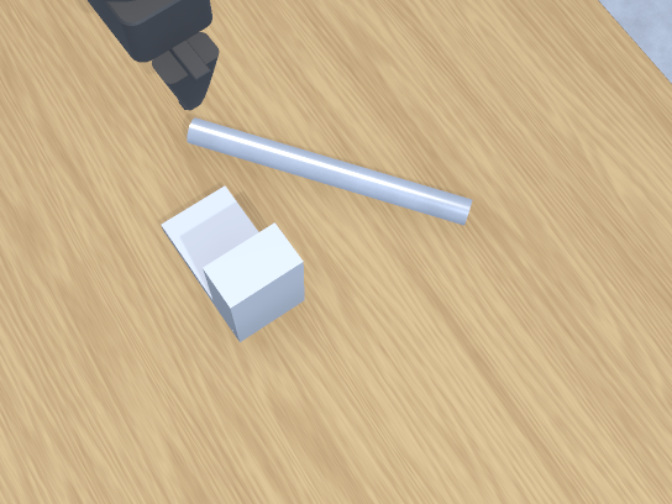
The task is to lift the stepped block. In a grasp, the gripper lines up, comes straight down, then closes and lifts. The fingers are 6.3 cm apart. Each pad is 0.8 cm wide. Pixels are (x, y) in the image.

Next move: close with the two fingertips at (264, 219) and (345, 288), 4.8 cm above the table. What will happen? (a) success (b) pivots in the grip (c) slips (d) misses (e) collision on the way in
c
